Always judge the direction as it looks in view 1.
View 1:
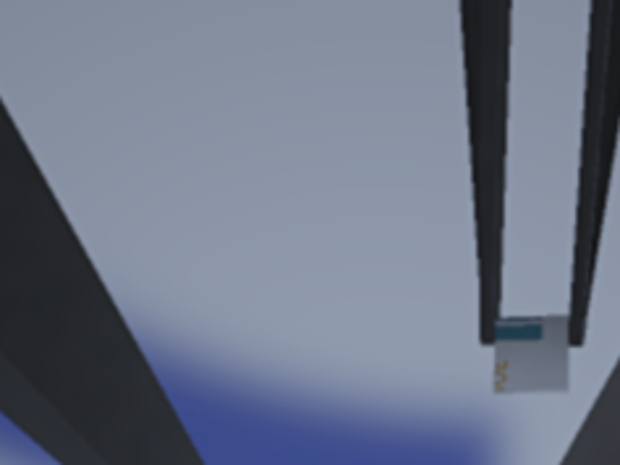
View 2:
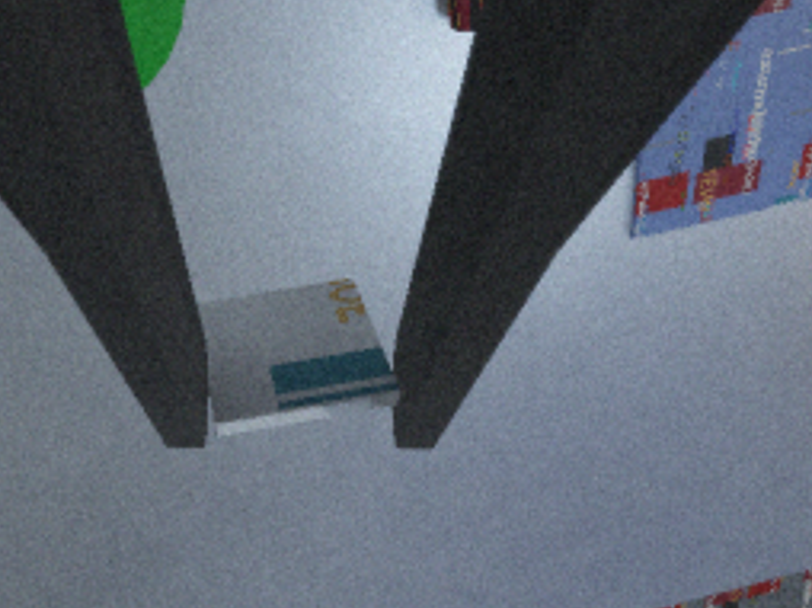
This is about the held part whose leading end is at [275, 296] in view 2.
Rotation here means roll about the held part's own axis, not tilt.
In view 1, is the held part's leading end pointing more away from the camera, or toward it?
toward
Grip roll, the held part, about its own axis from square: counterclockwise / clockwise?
clockwise
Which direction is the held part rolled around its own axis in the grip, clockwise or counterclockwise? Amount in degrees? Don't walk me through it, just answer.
clockwise, 6°
